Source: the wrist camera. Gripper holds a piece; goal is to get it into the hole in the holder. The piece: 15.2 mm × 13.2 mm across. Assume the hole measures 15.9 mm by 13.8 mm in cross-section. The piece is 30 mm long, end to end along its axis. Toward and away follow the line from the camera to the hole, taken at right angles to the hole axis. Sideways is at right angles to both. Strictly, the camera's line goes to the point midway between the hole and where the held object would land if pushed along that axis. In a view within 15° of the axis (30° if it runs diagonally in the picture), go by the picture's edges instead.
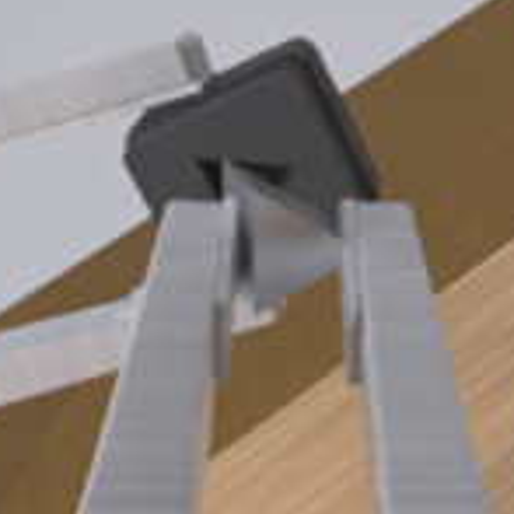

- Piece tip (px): (254, 211)
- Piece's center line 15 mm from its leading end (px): (271, 231)
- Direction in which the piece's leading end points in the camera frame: [-0.21, -0.17, 0.96]
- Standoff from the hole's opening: 14.9 mm
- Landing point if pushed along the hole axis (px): (265, 182)

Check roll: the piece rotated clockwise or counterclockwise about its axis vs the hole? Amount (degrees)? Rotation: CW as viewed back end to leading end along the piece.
27.3 deg clockwise

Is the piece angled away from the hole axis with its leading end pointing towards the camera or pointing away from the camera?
Away

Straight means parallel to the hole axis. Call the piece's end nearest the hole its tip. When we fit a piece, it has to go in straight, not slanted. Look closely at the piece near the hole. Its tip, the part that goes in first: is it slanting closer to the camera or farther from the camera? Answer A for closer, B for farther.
B

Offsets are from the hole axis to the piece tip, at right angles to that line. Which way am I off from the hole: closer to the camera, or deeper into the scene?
Closer to the camera.

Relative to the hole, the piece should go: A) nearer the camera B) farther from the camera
B

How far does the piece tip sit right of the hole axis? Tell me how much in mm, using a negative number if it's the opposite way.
+2.2
